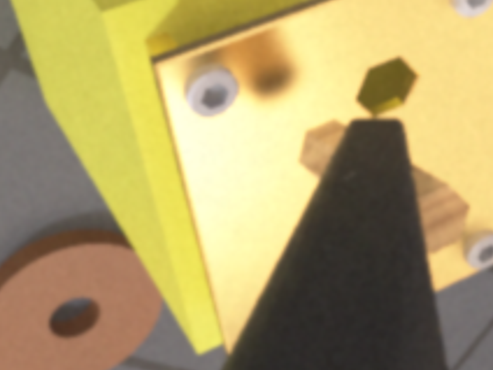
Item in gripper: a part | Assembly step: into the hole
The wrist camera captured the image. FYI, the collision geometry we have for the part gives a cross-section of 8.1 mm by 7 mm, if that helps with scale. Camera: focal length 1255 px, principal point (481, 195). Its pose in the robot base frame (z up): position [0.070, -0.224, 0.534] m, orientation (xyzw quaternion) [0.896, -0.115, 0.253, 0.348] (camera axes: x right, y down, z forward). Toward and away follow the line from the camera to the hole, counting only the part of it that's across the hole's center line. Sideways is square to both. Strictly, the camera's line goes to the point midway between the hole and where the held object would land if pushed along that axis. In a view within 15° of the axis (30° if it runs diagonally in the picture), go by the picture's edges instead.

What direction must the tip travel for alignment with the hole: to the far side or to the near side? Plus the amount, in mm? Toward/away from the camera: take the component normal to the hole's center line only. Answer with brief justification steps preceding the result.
Tip at (324, 149), hole at (387, 88)
Gap along the axis ≈ 7.5 mm
Pushed straight in, it lands at (297, 117)
Its miss has a component of 37.7 px to the near side
Scale that way ≈ 5.64 px/mm
Offset = 37.7 / 5.64 = 6.7 mm
=> far side, 6.7 mm
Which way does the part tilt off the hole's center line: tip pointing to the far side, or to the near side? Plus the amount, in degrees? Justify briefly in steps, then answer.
Tip at (324, 149)
20 mm back along its center line: (407, 200)
If it were straight, that would be at (404, 244)
The difference has a component of 25.2 px to the near side
At about 5.78 px/mm, that's 25.2 / 5.78 = 4.4 mm
Its tail end leans asin(4.4 / 20) = 13° that way, so its tip points to the far side
=> far side, 13°
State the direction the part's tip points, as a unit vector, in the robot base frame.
[-0.07, -0.28, -0.96]
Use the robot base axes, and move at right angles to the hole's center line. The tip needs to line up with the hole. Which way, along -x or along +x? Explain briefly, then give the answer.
Move right ≈ 11.1 mm, along [0.90, 0.44, 0.00]
Move to the far side ≈ 6.7 mm, along [0.44, -0.90, 0.00]
x: 11.1 × 0.9 + 6.7 × 0.44 = 12.9 mm
=> +x
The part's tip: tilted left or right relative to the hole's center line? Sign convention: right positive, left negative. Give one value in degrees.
-10
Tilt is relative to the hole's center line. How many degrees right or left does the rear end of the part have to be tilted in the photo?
10° left.
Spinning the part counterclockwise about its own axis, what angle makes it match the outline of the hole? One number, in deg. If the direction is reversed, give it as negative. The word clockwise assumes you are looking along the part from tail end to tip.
2
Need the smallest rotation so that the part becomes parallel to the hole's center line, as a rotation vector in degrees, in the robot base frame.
[16, -4, 0]
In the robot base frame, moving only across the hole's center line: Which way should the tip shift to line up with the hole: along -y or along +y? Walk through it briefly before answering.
Move right ≈ 11.1 mm, along [0.90, 0.44, 0.00]
Move to the far side ≈ 6.7 mm, along [0.44, -0.90, 0.00]
y: 11.1 × 0.44 + 6.7 × -0.9 = -1.1 mm
=> -y
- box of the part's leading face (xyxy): [296, 119, 352, 178]
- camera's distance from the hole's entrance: 16.6 cm
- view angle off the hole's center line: 44°
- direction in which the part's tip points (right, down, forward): [-0.56, -0.32, 0.77]
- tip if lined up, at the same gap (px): (416, 118)
